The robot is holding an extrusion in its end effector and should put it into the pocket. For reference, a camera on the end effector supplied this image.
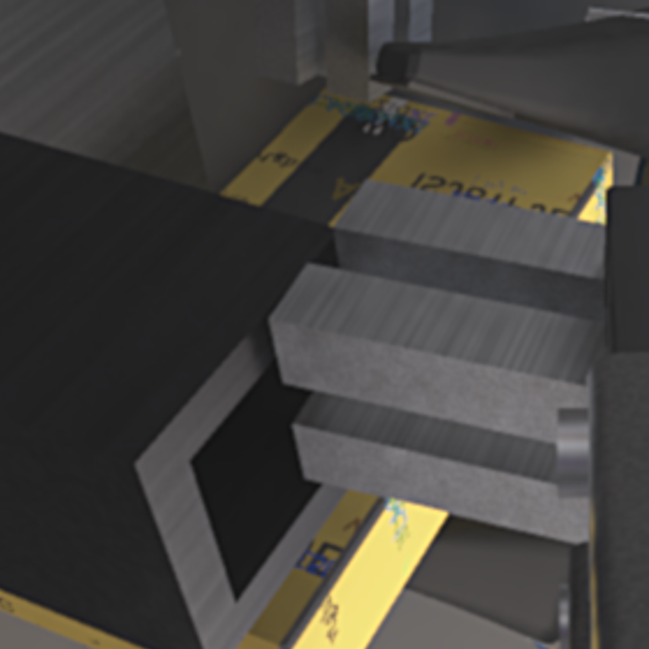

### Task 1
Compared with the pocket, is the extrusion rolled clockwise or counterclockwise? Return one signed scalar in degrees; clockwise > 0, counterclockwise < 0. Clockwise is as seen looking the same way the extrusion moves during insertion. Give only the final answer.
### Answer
1
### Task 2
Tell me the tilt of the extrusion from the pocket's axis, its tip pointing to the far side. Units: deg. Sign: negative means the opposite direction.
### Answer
-4
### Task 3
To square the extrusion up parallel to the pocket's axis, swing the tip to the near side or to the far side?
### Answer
far side
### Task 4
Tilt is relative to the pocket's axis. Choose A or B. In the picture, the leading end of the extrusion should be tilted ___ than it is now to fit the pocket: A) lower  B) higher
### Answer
B
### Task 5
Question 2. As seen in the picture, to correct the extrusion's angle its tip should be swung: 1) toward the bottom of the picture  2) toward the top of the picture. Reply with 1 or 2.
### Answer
2
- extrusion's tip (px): [335, 329]
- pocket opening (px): [277, 455]
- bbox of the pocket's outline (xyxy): [188, 304, 346, 604]
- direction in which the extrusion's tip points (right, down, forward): [-0.96, -0.20, 0.20]
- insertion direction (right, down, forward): [-0.92, -0.28, 0.27]
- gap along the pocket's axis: 1 mm
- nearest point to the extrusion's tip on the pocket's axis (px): [289, 459]
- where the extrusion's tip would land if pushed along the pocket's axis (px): [323, 325]
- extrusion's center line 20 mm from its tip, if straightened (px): [532, 390]
